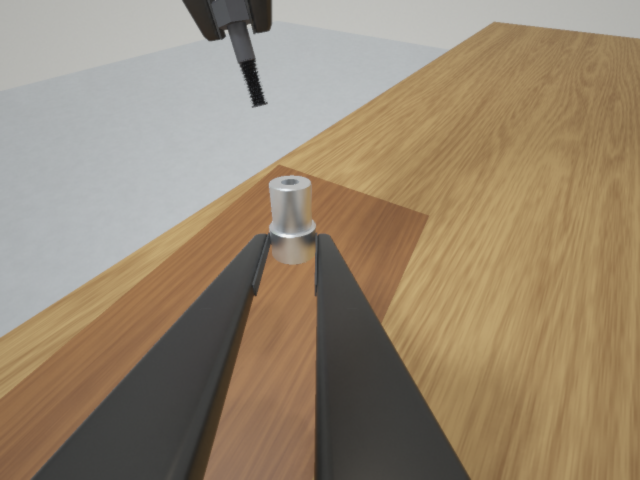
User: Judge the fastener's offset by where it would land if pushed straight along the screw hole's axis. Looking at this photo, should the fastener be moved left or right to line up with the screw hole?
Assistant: It should be moved right.

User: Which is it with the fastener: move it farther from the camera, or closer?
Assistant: Move it closer to the camera, 13.6 mm.

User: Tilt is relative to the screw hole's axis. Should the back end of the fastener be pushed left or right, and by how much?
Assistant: Right, 12°

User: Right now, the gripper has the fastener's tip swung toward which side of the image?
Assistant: Right

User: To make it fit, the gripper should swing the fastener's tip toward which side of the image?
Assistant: Left
